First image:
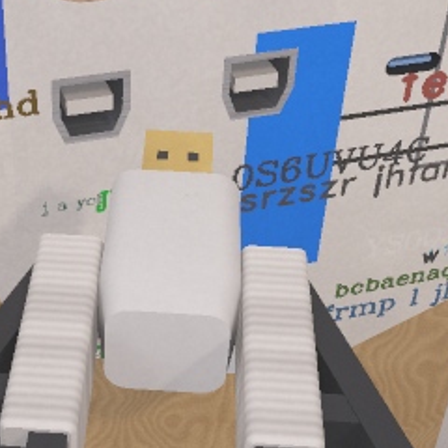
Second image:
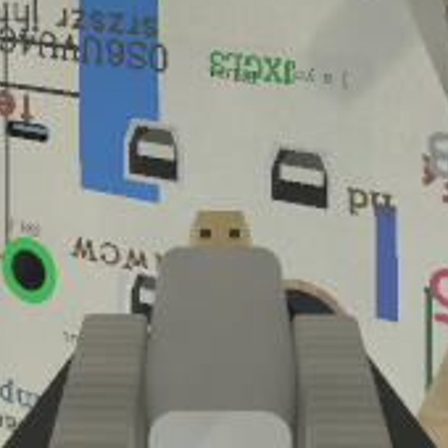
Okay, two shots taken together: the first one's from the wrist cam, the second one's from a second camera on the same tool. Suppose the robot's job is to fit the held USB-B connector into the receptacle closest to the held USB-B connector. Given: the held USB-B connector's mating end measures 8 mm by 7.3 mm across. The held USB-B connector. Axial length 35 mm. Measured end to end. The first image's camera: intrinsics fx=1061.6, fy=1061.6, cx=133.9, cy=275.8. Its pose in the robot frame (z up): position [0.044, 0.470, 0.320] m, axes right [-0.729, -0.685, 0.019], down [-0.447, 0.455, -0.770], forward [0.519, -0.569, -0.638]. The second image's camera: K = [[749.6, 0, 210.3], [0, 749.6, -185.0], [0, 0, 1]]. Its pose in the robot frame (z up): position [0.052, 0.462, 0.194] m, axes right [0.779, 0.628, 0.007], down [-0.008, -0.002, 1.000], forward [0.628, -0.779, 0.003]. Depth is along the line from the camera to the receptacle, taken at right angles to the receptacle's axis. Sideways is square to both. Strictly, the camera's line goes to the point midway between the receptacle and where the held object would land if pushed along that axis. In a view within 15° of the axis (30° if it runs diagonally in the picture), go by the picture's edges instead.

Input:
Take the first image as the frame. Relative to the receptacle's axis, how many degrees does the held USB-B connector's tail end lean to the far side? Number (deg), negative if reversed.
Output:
-9
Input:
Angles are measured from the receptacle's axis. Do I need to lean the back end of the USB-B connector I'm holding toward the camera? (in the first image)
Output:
No.
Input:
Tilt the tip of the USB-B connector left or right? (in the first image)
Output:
Left
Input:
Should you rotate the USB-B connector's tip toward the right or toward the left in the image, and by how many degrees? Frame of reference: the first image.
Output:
Toward the left, 18°
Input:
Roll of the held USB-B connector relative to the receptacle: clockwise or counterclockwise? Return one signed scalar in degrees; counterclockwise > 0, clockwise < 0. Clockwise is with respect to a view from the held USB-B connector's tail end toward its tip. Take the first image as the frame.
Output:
0
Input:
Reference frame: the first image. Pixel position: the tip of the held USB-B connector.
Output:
[177, 155]
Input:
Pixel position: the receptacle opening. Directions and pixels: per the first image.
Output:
[91, 108]
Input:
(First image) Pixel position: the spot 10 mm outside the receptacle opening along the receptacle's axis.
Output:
[112, 148]
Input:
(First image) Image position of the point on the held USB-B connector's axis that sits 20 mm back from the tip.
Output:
[171, 257]
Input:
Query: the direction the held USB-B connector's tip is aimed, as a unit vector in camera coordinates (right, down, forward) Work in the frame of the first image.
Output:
[0.06, -0.63, 0.77]
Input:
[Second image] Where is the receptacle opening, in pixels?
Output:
[299, 177]
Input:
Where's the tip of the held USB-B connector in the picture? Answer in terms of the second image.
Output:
[219, 237]
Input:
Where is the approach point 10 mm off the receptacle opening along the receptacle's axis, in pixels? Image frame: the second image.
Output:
[281, 211]
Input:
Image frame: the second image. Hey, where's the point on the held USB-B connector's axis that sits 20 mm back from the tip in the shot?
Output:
[220, 346]
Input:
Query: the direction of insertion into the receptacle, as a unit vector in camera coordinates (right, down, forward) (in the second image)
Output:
[0.36, -0.01, 0.93]
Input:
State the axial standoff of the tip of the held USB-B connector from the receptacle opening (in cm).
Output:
1.61
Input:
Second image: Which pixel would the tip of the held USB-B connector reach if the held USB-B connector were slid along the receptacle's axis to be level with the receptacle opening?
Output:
[257, 180]
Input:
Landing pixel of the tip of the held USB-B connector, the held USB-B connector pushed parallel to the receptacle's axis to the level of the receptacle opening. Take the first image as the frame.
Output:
[139, 91]
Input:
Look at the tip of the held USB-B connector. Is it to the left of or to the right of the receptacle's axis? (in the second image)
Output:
left
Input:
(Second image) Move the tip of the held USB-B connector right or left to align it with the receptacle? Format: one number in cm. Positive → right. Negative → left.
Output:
0.50
